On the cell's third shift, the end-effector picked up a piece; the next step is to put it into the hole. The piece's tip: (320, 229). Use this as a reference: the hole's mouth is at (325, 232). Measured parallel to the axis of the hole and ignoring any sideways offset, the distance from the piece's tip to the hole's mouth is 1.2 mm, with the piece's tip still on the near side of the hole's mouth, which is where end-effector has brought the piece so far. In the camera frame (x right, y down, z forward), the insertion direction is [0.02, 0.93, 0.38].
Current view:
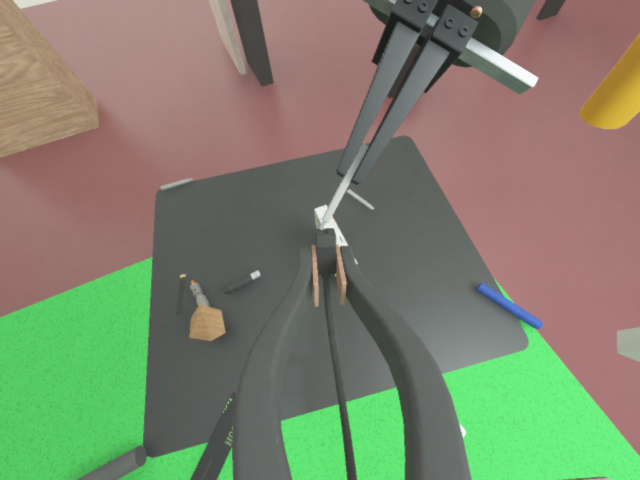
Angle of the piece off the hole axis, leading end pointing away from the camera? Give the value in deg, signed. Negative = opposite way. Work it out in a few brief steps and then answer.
If it were straight, the piece would be seen about 70° from end-on
It's seen about 91° from end-on
Its rear end leans 91 - 70 = 21° away from the camera, so its leading end points towards the camera
=> -21
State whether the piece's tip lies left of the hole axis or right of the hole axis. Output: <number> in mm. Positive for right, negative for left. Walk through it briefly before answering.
Leading end at (320, 229), hole at (325, 232)
Gap along the axis ≈ 1.2 mm
Pushed straight in, it lands at (320, 231)
Its miss has a component of 4.7 px left
Scale that way ≈ 1.74 px/mm
Offset = 4.7 / 1.74 = 2.7 mm
=> -2.7
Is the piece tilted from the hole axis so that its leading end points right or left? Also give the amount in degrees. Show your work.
Leading end at (320, 229)
50 mm back along its center line: (361, 151)
If it were straight, that would be at (318, 135)
The difference has a component of 44.7 px right
At about 1.87 px/mm, that's 44.7 / 1.87 = 23.9 mm
Its rear end leans asin(23.9 / 50) = 29° that way, so its leading end points left
=> 29° left
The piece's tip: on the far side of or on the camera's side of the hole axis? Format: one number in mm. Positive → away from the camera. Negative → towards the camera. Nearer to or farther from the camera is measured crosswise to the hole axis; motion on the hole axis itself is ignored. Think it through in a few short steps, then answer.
Leading end at (320, 229), hole at (325, 232)
Gap along the axis ≈ 1.2 mm
Pushed straight in, it lands at (320, 231)
Its miss has a component of 0.8 px away from the camera
Scale that way ≈ 0.61 px/mm
Offset = 0.8 / 0.61 = 1.3 mm
=> 1.3
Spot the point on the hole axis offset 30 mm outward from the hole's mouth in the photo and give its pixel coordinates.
(324, 178)
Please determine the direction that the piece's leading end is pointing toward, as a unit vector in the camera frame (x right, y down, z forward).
[-0.47, 0.88, 0.02]
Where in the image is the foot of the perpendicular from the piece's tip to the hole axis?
(325, 230)
